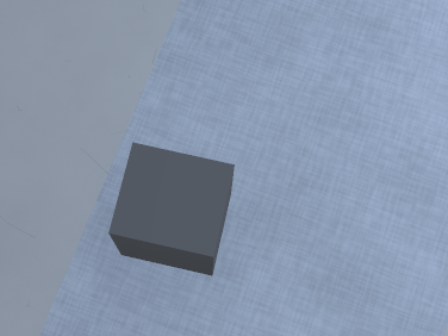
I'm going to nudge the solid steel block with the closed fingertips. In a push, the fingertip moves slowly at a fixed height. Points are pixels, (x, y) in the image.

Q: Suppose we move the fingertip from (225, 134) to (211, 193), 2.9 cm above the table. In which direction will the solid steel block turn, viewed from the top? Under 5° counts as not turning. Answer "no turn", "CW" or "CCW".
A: CW
